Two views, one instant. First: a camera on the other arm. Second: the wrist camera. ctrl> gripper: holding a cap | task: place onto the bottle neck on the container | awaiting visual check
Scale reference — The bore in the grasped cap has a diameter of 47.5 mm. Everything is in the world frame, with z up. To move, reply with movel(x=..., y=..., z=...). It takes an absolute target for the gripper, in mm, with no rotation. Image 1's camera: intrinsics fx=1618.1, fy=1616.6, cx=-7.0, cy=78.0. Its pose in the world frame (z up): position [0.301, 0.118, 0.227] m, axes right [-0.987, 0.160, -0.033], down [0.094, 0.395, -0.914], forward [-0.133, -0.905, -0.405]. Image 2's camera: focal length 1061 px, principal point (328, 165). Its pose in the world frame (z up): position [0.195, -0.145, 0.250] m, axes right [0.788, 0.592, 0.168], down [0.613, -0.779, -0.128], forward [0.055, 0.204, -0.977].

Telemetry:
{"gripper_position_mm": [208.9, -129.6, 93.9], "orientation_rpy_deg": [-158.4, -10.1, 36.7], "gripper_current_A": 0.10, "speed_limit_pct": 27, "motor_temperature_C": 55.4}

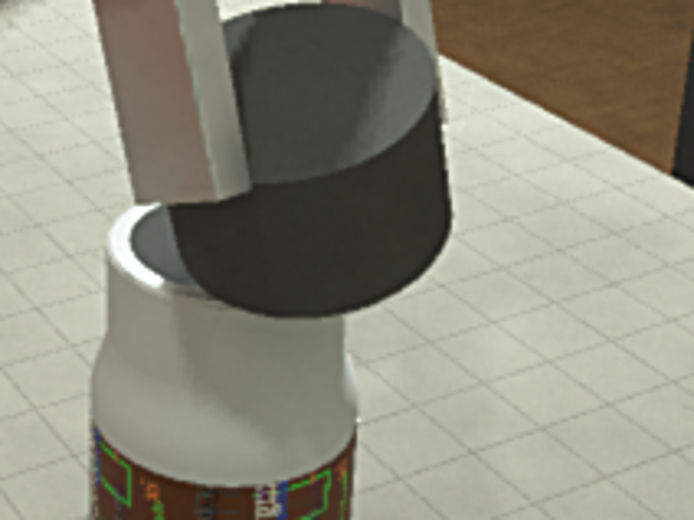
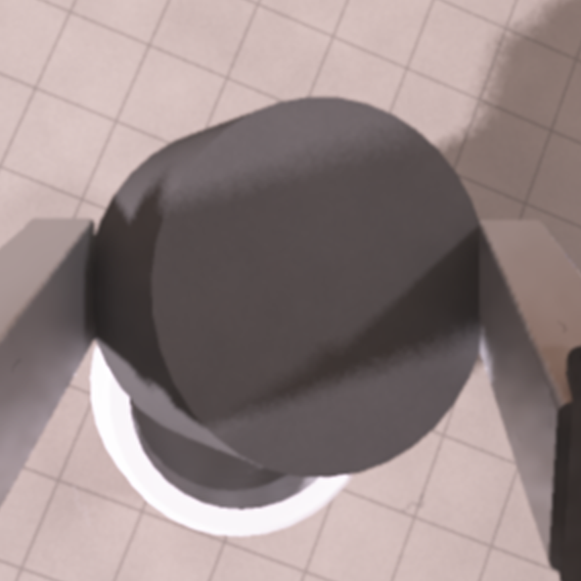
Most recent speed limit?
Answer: 27%
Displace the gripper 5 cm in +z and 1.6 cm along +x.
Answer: movel(x=224.9, y=-129.6, z=143.9)
